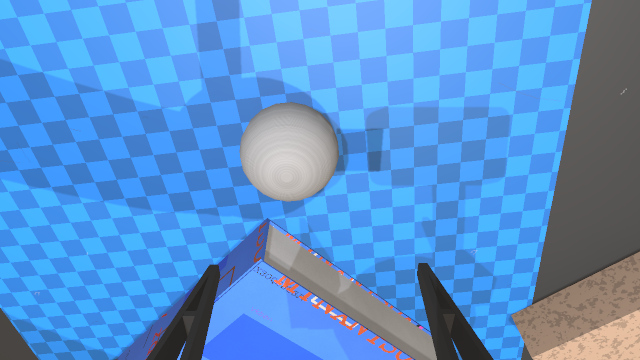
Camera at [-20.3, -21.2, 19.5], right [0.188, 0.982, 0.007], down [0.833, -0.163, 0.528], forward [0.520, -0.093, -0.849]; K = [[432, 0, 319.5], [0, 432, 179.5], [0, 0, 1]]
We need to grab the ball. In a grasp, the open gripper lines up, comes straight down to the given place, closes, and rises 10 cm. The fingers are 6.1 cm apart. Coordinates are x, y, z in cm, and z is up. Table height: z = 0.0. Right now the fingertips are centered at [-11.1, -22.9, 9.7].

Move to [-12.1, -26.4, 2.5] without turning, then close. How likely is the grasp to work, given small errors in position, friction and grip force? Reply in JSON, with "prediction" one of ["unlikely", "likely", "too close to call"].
{"prediction": "unlikely"}

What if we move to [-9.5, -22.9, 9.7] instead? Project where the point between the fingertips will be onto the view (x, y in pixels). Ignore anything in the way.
[327, 304]

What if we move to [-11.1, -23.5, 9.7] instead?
[300, 271]

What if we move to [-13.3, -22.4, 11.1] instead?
[323, 240]

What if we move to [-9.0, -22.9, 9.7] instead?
[330, 315]
